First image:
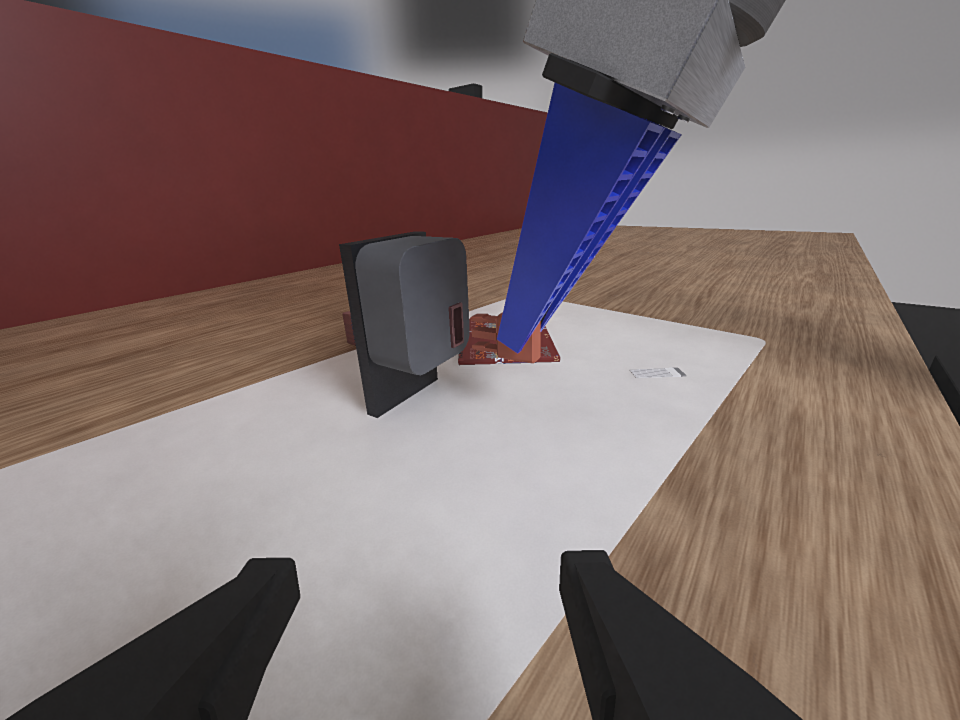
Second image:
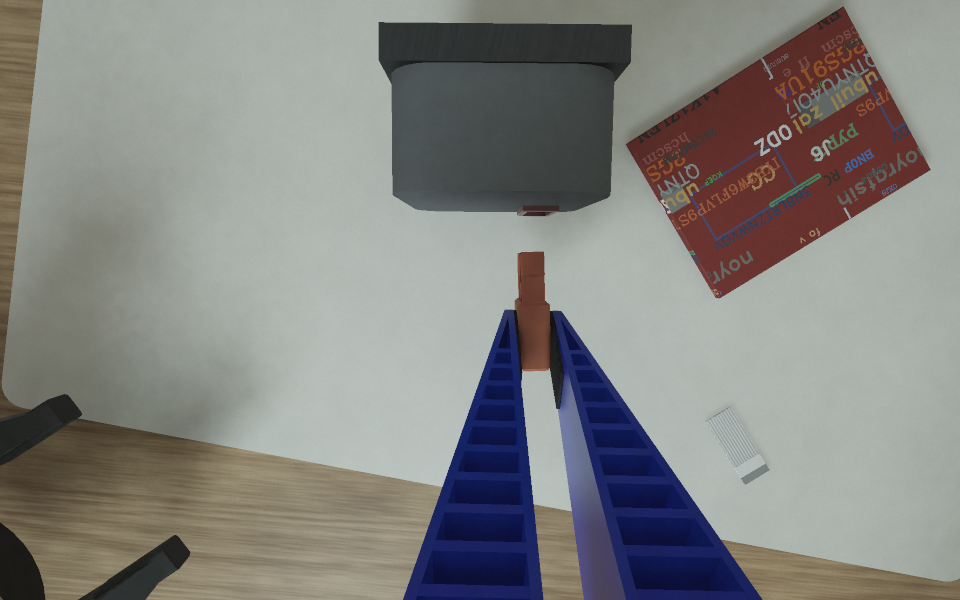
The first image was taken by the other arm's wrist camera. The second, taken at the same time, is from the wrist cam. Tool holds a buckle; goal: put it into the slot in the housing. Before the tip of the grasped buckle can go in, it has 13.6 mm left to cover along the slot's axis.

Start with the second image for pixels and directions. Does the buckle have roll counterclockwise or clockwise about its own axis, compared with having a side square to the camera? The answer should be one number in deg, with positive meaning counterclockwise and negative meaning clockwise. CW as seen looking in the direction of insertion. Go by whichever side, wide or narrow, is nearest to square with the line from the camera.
-5.1
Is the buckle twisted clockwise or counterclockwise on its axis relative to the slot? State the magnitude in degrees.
0.4° counterclockwise
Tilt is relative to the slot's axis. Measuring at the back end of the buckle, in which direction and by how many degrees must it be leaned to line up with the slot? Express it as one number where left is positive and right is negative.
+2.3°
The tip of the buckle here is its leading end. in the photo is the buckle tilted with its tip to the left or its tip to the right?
left
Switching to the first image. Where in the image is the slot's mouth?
(458, 325)
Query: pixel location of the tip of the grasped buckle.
(474, 331)
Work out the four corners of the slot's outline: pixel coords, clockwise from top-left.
(453, 309), (461, 306), (462, 340), (455, 345)
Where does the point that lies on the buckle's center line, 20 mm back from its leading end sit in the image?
(504, 335)
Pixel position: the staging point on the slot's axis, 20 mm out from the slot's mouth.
(485, 330)
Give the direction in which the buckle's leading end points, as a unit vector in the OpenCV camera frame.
[-0.86, -0.15, 0.48]
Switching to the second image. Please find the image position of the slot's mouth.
(536, 214)
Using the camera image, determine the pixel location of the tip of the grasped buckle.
(530, 252)
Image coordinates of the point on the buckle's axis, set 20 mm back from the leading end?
(531, 307)
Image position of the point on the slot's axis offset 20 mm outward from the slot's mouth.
(535, 270)
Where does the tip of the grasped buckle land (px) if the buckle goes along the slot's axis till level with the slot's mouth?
(530, 214)
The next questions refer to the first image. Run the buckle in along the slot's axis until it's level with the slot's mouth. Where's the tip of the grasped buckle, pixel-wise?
(456, 327)
